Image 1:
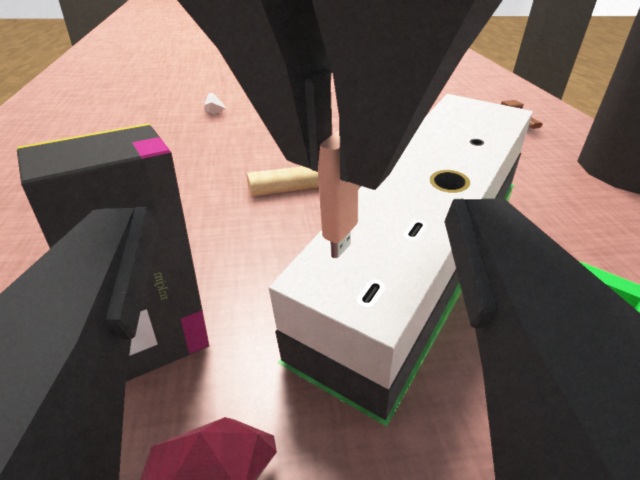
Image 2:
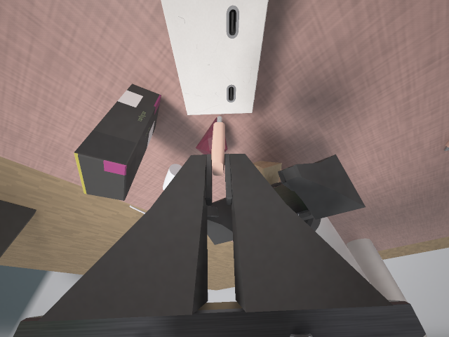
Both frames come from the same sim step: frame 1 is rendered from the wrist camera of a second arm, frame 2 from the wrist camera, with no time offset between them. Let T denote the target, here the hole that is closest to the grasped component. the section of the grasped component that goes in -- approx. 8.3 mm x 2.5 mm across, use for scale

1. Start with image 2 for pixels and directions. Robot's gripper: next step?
Tilt the grasped component's back end 2.3° right and 3.2° farther from the camera, pivoting on its tip. Move the grasped component 7.5 mm right and 4.6 mm closer to the camera. Then guide it straight in.

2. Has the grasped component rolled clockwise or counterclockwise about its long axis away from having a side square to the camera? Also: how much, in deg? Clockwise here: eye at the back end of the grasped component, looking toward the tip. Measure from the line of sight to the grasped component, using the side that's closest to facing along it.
3.3° counterclockwise
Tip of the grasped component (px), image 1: (341, 250)
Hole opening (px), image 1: (371, 293)
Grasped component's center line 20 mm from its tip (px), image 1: (339, 187)
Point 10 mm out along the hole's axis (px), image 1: (372, 270)
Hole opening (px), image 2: (231, 94)
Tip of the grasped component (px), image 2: (219, 122)
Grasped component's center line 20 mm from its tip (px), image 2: (218, 148)
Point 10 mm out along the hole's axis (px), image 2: (232, 104)
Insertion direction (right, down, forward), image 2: [-0.03, -0.82, 0.57]
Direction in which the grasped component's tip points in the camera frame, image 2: [0.01, -0.79, 0.62]
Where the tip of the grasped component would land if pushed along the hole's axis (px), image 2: (219, 101)
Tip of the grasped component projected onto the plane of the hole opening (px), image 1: (342, 294)
